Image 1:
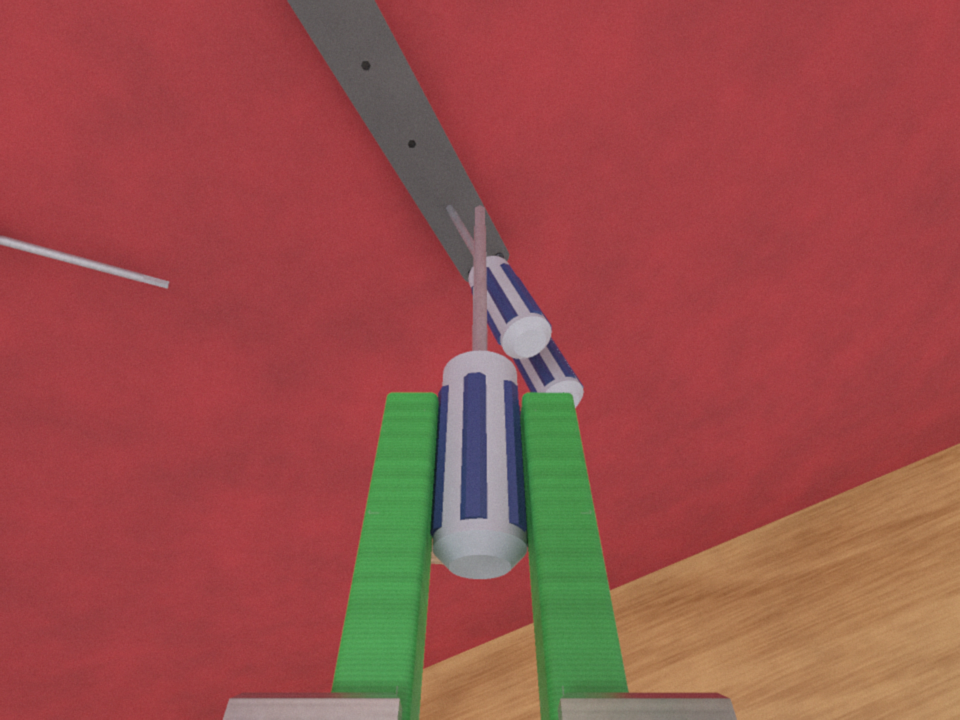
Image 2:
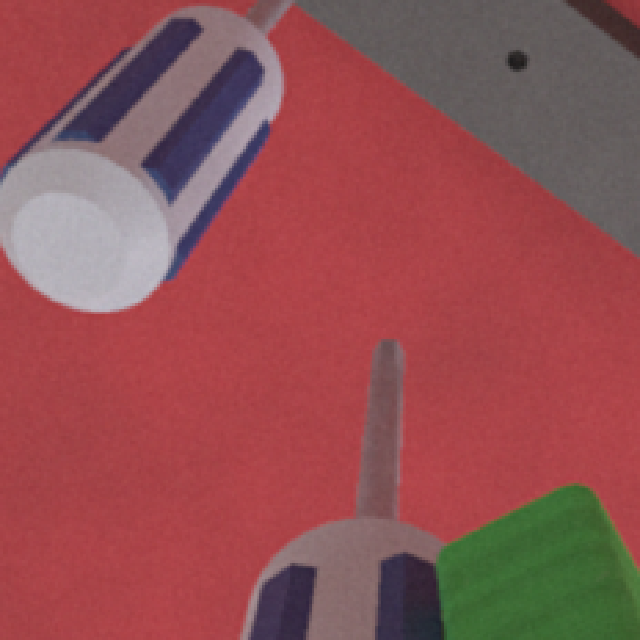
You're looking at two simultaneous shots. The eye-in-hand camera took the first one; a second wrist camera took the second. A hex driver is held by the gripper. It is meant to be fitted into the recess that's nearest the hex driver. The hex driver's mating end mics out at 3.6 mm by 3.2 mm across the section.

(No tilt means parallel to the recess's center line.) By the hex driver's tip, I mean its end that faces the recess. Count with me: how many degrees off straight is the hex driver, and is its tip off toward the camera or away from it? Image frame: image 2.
18 degrees, away from the camera.
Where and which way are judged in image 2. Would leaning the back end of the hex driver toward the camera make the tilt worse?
Yes
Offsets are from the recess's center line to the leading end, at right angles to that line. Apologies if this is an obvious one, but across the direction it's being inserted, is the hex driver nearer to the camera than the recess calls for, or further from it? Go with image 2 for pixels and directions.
further
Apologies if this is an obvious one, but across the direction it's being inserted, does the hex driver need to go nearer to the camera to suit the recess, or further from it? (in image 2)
nearer
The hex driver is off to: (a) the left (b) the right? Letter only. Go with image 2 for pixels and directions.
a
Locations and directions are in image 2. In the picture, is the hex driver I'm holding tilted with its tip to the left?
Yes
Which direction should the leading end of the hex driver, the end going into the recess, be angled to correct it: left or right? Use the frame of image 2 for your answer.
right
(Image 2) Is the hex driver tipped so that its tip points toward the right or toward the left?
Its tip points toward the left.
